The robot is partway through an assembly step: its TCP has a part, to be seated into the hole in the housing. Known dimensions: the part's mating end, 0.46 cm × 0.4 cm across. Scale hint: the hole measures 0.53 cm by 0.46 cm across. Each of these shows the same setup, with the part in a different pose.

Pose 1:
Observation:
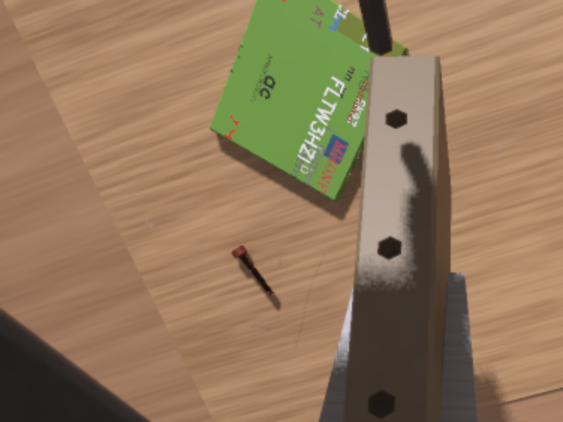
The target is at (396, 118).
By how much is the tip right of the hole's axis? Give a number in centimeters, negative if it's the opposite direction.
0.0
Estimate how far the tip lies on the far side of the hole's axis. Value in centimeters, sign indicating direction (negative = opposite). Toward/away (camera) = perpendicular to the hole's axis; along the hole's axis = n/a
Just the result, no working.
0.0
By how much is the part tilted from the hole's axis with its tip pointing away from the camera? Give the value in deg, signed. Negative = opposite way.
0.0
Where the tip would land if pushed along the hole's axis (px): (396, 118)

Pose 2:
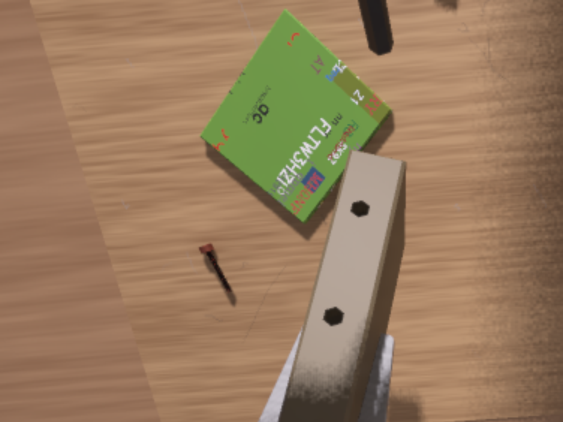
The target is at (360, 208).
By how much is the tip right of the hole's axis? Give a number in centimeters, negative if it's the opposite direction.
0.7
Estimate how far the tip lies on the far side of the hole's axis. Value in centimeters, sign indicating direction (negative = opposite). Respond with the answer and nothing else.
0.2
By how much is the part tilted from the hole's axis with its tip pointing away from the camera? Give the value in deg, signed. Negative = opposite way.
-2.3
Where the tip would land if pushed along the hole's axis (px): (387, 199)

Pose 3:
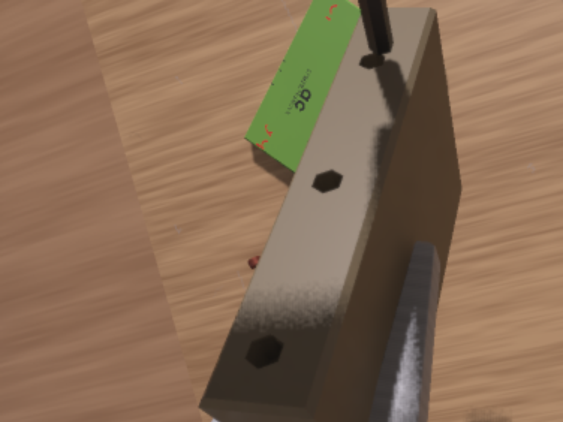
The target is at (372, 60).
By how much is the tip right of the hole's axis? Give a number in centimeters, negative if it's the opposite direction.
0.2
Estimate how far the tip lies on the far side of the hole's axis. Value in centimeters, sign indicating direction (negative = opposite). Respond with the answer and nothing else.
-0.1
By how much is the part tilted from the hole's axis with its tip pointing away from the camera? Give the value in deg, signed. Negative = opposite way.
10.7
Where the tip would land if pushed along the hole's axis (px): (385, 61)

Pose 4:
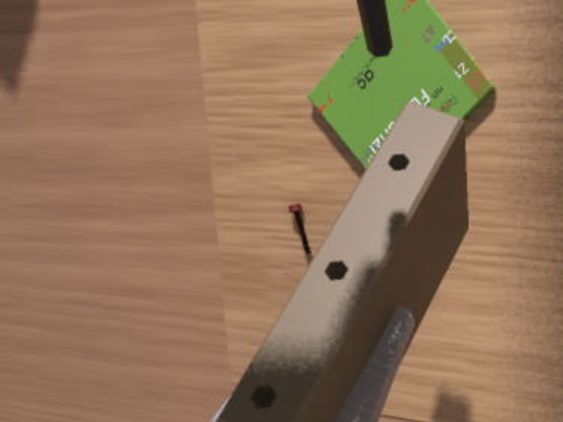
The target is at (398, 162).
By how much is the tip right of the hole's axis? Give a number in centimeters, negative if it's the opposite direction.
0.1
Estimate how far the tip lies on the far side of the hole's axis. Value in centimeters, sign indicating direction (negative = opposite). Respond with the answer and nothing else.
0.0
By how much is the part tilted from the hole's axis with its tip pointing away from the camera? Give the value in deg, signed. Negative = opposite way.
-0.9
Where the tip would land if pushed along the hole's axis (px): (403, 162)

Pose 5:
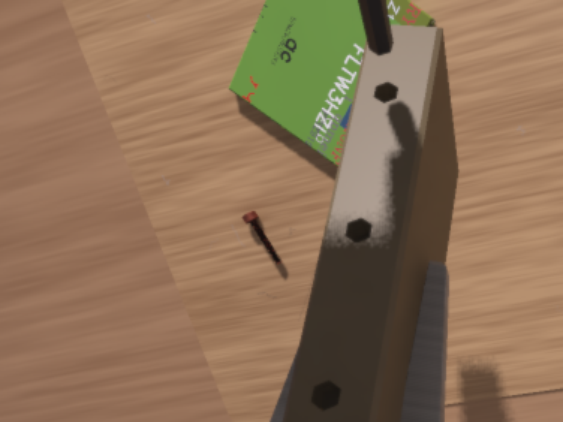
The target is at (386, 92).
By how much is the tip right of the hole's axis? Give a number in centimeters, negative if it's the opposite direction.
0.1
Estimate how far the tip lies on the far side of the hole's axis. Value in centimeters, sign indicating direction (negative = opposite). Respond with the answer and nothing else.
0.0
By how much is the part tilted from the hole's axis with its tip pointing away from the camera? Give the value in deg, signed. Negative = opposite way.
-1.3
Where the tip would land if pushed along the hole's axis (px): (392, 90)

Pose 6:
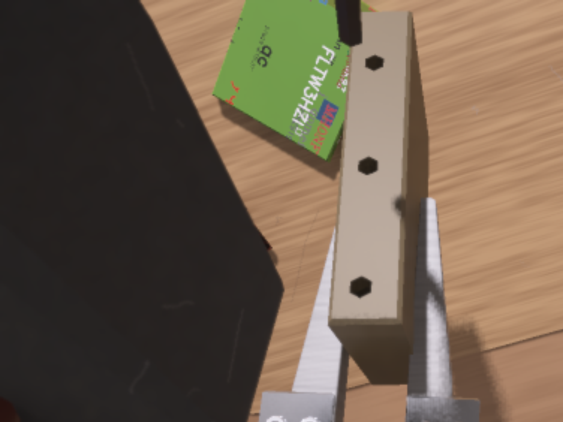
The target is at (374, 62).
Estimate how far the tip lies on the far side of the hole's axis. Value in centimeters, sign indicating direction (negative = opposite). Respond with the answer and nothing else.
-2.6
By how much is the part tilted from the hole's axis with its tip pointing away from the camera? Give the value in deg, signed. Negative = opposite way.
5.6
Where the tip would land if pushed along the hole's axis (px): (380, 150)

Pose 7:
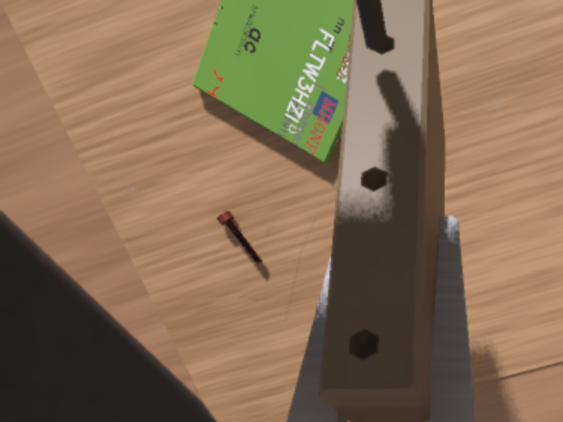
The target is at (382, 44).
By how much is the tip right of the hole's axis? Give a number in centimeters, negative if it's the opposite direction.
-0.1
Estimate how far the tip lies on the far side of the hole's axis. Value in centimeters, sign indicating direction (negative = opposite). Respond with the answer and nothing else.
-0.6
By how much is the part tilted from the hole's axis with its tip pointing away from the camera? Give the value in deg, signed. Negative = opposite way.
1.9
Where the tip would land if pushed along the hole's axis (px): (381, 67)

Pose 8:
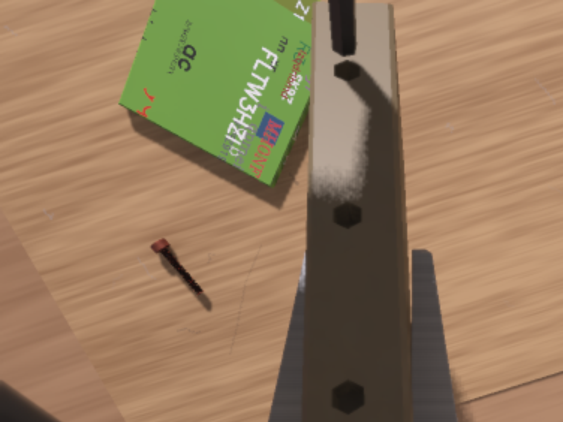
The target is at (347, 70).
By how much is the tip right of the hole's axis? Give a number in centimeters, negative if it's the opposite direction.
0.0
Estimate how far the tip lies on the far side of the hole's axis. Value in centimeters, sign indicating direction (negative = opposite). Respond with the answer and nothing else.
0.2
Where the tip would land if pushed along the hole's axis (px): (347, 63)
